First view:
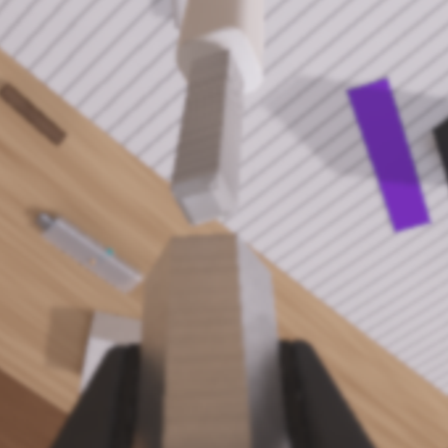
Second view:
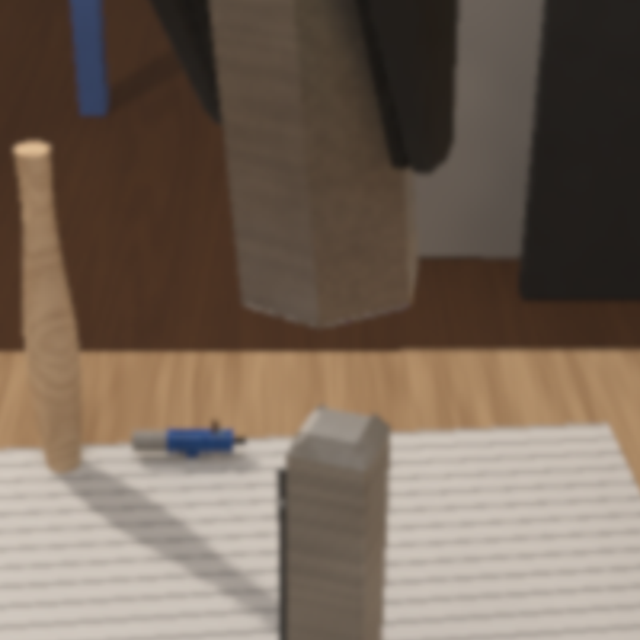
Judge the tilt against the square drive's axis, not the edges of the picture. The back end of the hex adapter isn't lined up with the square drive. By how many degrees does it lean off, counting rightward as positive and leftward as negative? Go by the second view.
-5°
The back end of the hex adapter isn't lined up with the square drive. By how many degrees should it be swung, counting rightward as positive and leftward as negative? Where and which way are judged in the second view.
+5°
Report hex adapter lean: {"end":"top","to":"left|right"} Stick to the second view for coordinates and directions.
{"end":"top","to":"left"}
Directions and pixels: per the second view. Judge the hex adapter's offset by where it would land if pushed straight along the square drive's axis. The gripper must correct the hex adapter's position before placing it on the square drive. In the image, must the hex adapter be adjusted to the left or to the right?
To the right
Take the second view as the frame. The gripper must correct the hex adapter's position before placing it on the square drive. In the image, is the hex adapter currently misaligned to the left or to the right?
To the left
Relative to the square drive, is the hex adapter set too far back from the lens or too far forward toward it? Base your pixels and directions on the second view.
Too far back from the lens, 2 mm.
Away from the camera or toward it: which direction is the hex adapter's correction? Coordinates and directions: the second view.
Toward the camera.
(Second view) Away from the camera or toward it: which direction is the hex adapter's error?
Away from the camera.
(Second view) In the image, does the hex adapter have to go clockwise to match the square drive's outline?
No.
